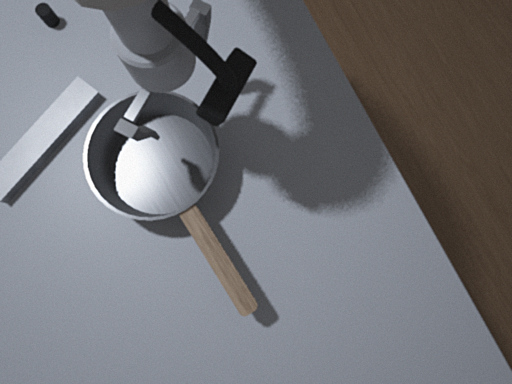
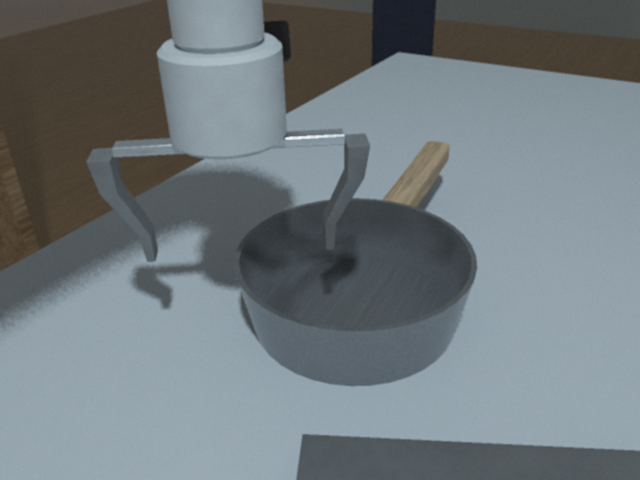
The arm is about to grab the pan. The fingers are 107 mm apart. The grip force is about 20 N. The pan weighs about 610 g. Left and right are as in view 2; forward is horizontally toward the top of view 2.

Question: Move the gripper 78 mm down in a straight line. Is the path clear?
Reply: No.
